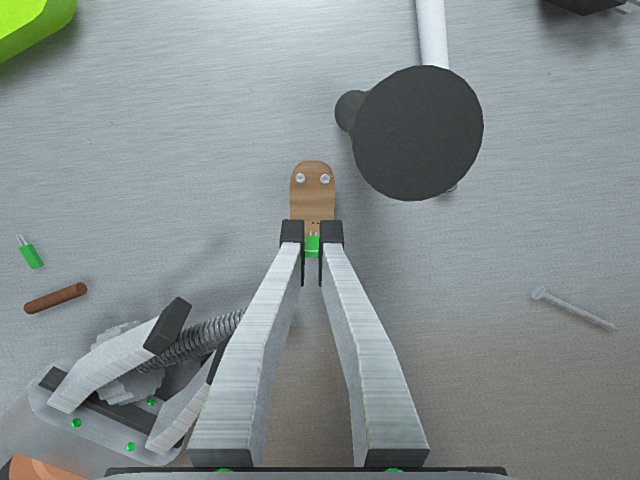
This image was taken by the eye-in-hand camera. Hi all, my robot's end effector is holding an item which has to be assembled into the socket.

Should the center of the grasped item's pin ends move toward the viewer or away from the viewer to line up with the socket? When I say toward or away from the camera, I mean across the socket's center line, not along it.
away

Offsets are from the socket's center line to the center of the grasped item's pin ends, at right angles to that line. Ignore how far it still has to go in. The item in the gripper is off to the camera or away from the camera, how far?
To the camera, 3 mm.

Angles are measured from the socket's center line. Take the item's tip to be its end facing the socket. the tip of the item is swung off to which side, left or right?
right

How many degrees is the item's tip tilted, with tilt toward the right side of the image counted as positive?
2°

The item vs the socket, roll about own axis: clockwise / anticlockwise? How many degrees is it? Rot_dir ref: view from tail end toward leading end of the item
Unclear from this view: somewhere between 11° clockwise and 30° anticlockwise. A closer look or another angle would help.

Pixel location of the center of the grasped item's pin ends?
x=313, y=232

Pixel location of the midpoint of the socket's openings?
x=315, y=223

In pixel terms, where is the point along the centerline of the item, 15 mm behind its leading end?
x=312, y=246

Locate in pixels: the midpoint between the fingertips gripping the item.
x=311, y=243

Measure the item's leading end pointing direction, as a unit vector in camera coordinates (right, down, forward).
[0.03, -0.44, 0.90]

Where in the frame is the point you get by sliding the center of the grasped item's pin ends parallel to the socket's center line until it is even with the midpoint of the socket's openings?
x=313, y=218

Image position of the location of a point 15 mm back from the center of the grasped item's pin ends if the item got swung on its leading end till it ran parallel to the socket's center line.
x=313, y=244

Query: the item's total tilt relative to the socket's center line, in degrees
4°
